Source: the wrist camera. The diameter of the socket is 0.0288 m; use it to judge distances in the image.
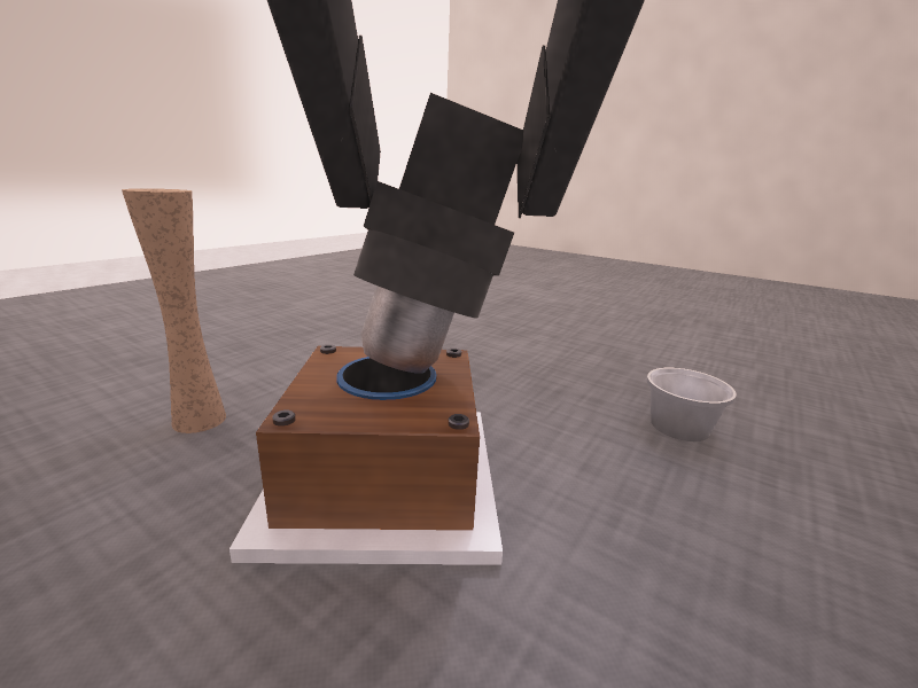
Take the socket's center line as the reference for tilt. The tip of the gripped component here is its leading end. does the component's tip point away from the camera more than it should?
no
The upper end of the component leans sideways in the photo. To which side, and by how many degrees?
Right, 19°
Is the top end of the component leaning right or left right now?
Right
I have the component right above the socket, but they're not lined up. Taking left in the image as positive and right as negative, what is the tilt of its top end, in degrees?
-19°
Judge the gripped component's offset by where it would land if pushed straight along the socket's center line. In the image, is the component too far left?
No
